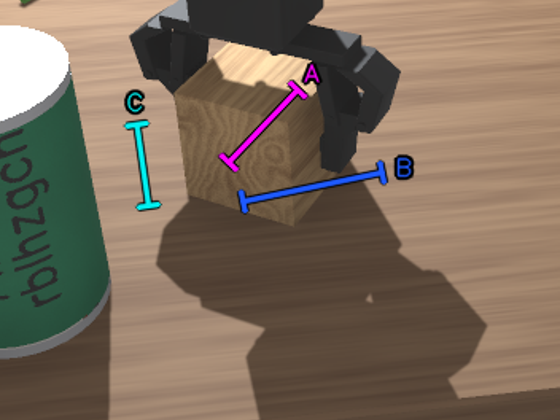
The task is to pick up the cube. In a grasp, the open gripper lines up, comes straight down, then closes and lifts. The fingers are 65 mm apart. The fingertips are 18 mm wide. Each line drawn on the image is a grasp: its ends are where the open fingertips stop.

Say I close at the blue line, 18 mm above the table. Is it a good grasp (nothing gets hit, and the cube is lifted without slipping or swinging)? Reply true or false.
false
